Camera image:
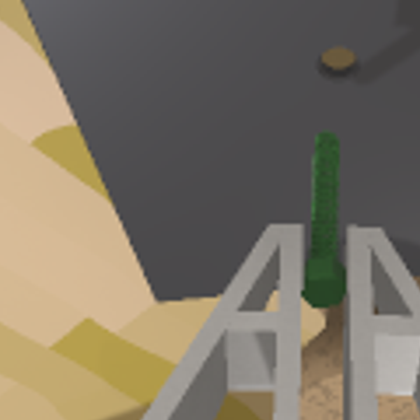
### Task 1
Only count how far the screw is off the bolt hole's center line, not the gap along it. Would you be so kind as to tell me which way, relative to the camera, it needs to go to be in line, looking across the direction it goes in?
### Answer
Toward the camera

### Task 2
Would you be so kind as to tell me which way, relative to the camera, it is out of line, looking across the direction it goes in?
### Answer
Away from the camera

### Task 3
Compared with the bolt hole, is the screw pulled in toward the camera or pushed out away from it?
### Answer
Pushed out

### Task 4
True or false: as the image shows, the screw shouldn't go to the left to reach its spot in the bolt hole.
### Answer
True

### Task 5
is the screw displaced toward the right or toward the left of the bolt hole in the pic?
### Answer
toward the left

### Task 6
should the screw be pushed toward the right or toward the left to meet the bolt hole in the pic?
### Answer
toward the right

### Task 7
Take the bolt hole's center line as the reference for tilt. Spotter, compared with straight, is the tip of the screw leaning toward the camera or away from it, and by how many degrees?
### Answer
Away from the camera, 7°
